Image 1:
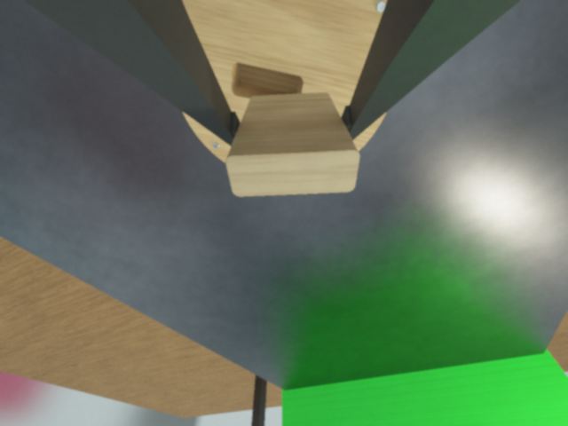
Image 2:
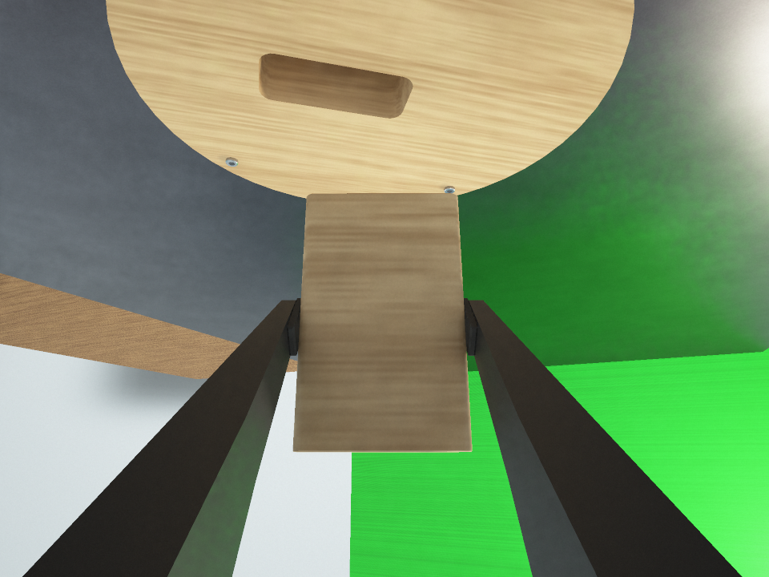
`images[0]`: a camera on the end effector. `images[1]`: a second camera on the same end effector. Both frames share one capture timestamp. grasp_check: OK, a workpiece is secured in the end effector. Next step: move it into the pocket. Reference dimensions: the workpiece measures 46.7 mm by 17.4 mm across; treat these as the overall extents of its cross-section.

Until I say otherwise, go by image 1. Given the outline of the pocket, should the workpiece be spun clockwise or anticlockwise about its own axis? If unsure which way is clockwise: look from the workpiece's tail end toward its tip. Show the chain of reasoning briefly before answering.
Across its tip, its midline runs from [251, 111] to [329, 107]
Matched to the pocket, that would run from [250, 101] to [327, 117]
So it's rolled about 14° anticlockwise
Answer: Clockwise
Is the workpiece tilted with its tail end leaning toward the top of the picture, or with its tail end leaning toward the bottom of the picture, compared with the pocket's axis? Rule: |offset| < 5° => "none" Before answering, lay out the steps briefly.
Tip at [289, 109]
50 mm back along its center line: [291, 145]
If it were straight, that would be at [291, 146]
The difference has a component of 0.4 px toward the top of the picture
At about 2.14 px/mm, that's 0.4 / 2.14 = 0.2 mm
Its tail end leans asin(0.2 / 50) = 0° that way
Answer: none
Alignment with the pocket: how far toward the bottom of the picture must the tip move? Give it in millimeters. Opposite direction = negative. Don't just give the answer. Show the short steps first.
Tip at [289, 109], pocket at [267, 86]
Gap along the axis ≈ 42.9 mm
Pushed straight in, it lands at [289, 90]
Its miss has a component of 4.7 px toward the bottom of the picture
Scale that way ≈ 1.52 px/mm
Offset = 4.7 / 1.52 = 3.1 mm
Answer: -3.1
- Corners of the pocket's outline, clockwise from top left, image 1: [232, 61], [304, 77], [298, 108], [230, 94]
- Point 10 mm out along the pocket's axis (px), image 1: [266, 89]
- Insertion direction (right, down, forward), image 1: [0.00, -0.66, 0.75]
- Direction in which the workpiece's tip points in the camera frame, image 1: [0.00, -0.66, 0.75]
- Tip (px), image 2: [382, 206]
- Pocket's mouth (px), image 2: [335, 88]
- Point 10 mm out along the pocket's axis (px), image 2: [334, 113]
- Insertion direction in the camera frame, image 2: [0.00, -0.95, 0.32]
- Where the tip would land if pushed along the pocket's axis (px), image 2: [382, 96]
